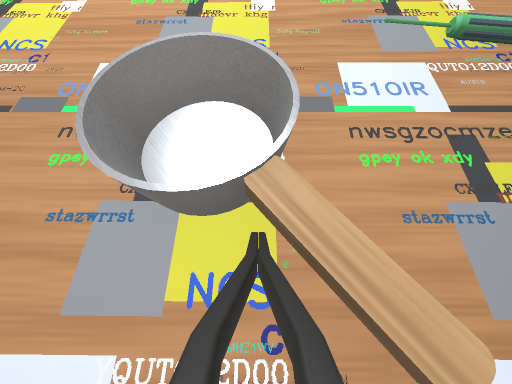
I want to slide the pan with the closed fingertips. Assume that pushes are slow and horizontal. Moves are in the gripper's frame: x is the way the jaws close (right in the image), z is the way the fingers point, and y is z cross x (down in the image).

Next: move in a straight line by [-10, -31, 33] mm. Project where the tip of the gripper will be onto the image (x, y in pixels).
[244, 174]

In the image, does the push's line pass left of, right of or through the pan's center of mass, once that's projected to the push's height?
Right of it

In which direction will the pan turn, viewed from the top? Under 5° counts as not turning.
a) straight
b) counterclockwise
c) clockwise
b
